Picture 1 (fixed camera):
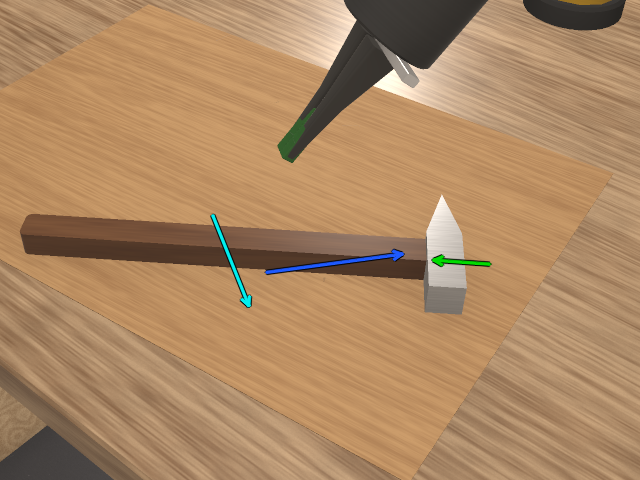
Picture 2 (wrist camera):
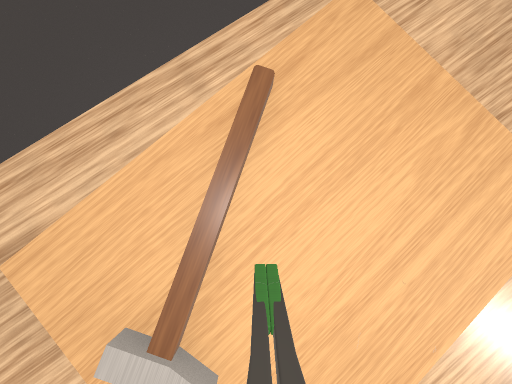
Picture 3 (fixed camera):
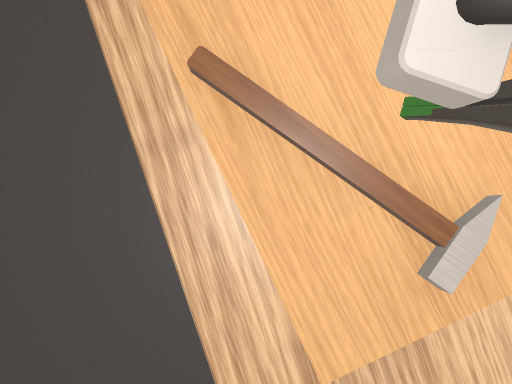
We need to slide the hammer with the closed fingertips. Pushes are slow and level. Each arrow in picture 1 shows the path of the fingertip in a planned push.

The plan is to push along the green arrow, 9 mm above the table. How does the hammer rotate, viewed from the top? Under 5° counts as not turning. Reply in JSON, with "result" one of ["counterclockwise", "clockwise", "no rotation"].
{"result": "no rotation"}
